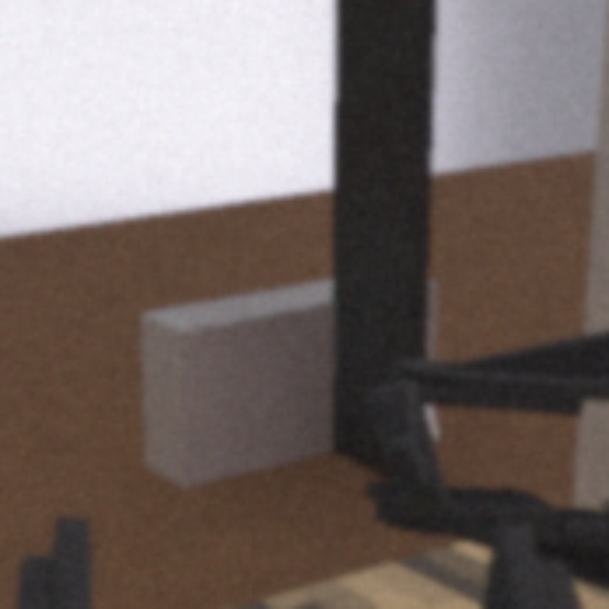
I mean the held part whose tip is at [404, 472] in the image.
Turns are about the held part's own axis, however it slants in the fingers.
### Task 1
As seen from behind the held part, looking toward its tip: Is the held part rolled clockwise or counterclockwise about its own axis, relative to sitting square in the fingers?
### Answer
clockwise
